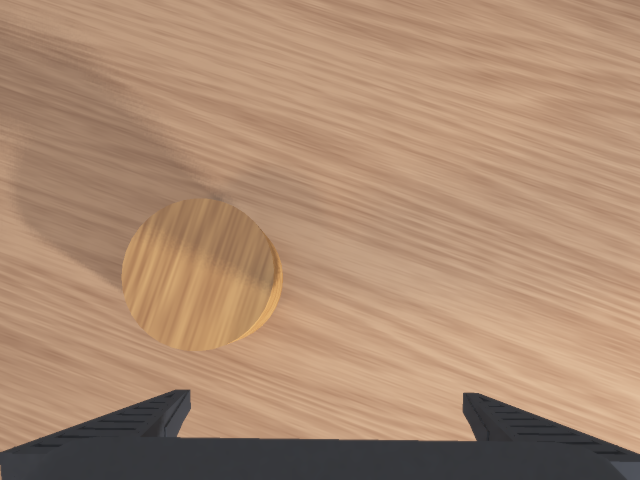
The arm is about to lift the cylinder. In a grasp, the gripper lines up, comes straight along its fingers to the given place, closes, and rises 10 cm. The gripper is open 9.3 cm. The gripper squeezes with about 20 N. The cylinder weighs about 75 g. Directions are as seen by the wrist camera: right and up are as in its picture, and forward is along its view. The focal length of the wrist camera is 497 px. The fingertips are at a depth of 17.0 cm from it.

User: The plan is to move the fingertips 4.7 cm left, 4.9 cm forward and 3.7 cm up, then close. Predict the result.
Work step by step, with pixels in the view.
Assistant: Open fingertips: [112, 279] and [322, 281]
Their height above the table: 2.3 cm
Way in: clear.
The fingers overlap it by 2.1 cm from their tips.
Width at the pads: 6.1 cm
Once gripped, the pads press on it head-on.
Weight: about 75 g
Center of mass: [209, 276]
The pads can hold that.
Answer: It's held firmly, and lifts cleanly.

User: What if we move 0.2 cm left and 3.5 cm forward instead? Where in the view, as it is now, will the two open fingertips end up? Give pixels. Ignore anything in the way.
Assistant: [206, 371] and [432, 374]

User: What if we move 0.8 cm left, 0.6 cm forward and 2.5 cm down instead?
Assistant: [172, 463] and [434, 467]

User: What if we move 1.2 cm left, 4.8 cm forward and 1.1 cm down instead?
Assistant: [192, 389] and [404, 392]

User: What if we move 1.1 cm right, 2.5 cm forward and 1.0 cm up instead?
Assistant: [236, 352] and [473, 354]
